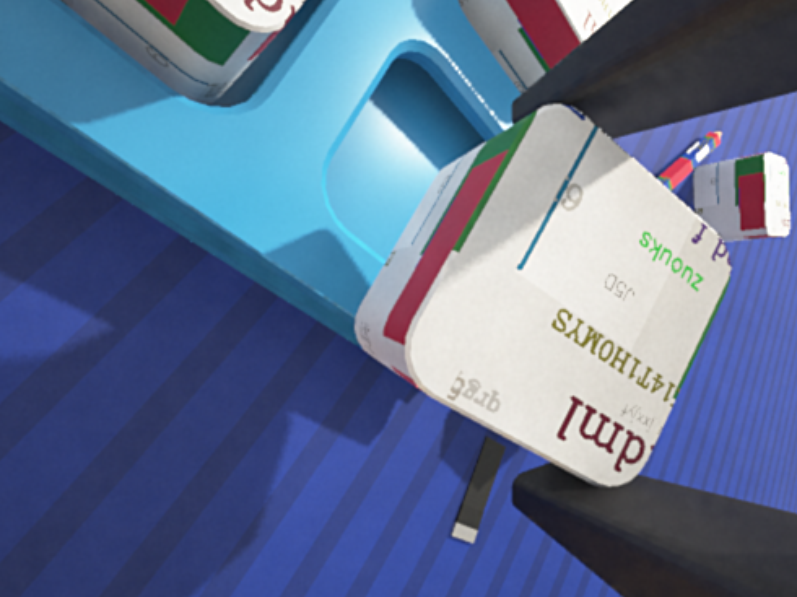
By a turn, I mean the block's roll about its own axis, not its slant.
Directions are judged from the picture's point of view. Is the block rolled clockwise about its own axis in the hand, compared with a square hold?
yes
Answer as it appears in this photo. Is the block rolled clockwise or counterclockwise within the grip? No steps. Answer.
clockwise
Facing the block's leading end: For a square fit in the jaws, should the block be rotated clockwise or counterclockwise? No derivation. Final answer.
clockwise
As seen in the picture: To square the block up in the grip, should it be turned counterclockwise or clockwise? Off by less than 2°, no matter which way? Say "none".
counterclockwise
